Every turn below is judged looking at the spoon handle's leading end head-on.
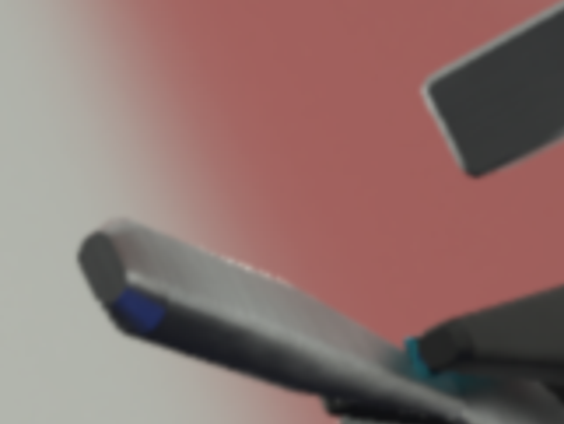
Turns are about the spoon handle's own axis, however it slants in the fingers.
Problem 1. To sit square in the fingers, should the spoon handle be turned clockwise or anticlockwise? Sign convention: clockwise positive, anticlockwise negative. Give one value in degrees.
13
